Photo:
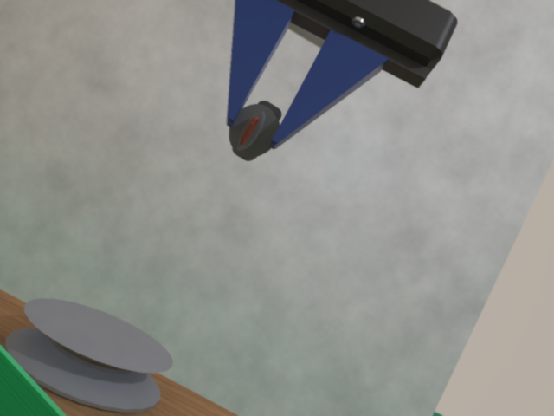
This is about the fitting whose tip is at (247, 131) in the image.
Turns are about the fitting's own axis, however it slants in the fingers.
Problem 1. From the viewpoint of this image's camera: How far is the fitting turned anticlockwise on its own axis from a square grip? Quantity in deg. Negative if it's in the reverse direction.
-4
